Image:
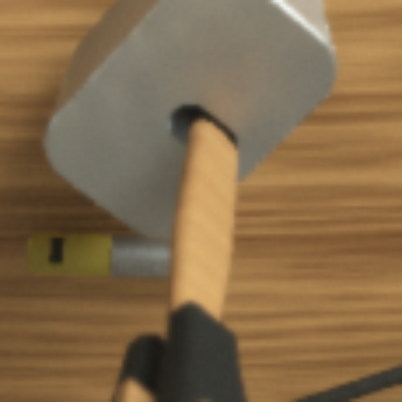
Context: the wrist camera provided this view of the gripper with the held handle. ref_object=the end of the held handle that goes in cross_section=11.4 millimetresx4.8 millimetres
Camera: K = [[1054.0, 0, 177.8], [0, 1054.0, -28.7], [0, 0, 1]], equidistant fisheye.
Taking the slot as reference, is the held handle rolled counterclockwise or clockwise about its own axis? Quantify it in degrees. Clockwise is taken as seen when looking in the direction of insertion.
clockwise, 5.1 degrees
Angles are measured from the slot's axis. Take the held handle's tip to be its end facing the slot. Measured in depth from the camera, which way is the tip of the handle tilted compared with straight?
Away from the camera
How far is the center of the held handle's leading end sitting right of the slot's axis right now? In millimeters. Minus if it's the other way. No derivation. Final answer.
2.2
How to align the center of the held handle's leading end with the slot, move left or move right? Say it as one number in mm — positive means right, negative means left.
-2.2
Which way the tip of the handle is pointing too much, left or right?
It points too much to the right.
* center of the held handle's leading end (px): [214, 135]
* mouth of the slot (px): [203, 134]
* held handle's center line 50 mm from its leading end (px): [198, 268]
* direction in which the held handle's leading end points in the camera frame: [0.08, -0.26, 0.96]
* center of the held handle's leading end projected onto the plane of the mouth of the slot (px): [214, 134]
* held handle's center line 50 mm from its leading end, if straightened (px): [210, 282]
